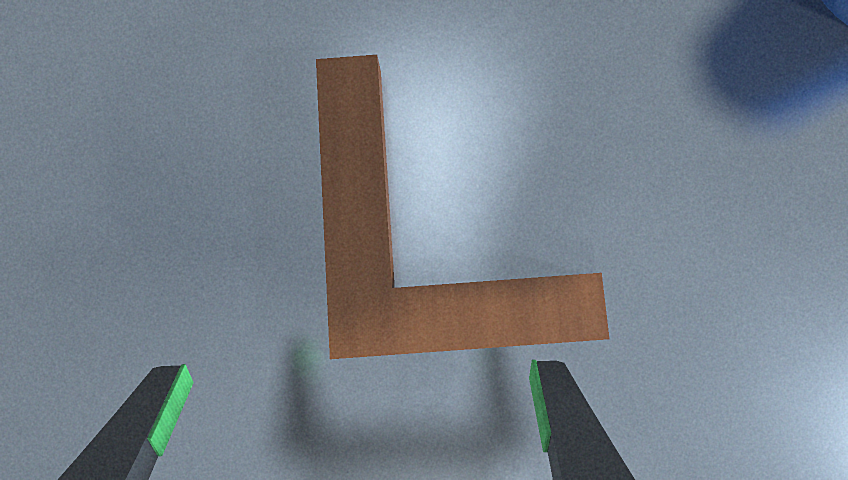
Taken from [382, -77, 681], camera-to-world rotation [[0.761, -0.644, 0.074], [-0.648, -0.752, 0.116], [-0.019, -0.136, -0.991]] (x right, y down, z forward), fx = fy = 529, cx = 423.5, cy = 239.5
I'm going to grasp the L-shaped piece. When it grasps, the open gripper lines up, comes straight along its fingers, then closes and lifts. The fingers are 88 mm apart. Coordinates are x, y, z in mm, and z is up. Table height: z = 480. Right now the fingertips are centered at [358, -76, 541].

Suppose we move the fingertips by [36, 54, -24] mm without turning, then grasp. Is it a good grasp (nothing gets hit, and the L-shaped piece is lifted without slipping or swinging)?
No
